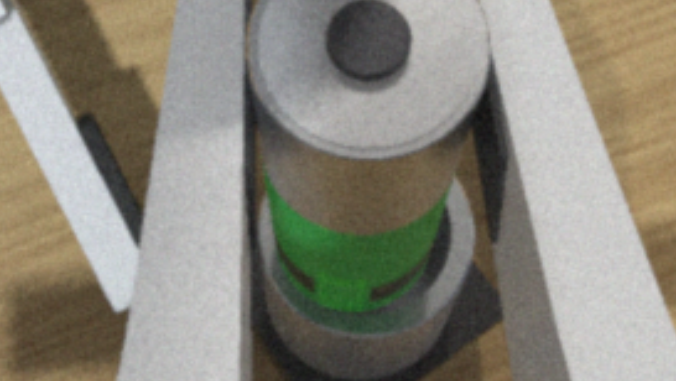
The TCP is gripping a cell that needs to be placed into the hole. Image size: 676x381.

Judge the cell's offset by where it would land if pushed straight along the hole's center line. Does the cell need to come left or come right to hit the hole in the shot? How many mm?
Right, 1.7 mm
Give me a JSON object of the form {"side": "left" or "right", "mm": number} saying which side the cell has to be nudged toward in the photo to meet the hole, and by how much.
{"side": "right", "mm": 1.7}
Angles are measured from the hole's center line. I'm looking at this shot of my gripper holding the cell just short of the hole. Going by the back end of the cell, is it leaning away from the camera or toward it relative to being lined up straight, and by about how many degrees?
Toward the camera, 2°
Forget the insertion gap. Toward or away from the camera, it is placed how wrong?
Too much toward the camera
